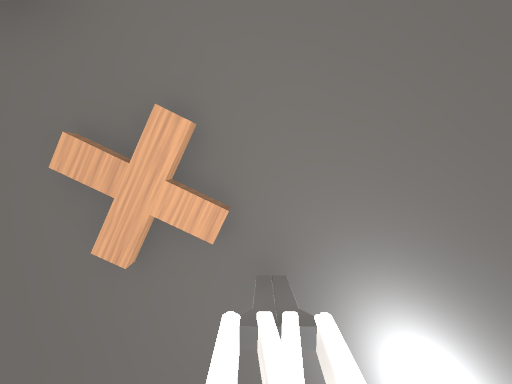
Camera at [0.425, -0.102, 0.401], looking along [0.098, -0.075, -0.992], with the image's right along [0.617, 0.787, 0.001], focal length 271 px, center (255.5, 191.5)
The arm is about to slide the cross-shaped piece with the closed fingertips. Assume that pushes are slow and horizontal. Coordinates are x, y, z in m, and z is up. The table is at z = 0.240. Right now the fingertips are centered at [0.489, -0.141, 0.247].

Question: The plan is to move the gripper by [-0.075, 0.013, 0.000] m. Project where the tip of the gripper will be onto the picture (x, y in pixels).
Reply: [209, 171]

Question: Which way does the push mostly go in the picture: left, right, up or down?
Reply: up

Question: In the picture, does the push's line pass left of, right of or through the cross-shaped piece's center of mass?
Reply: Right of it

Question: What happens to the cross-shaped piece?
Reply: It slides, and turns counterclockwise by about 30° (seen from above).
